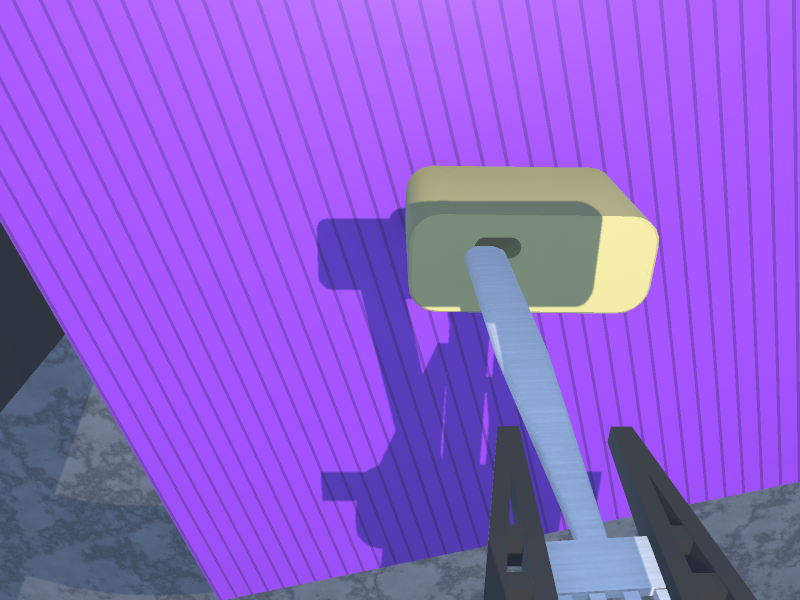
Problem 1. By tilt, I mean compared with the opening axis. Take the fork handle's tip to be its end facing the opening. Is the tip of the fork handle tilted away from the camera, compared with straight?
No
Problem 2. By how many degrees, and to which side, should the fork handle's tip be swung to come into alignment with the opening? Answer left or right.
1.8 degrees, right
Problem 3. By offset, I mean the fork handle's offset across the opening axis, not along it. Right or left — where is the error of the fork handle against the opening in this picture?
Left
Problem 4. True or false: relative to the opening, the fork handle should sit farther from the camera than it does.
True
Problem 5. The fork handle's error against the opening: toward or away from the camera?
Toward
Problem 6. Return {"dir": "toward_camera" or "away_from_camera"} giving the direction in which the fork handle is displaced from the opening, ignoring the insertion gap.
{"dir": "toward_camera"}
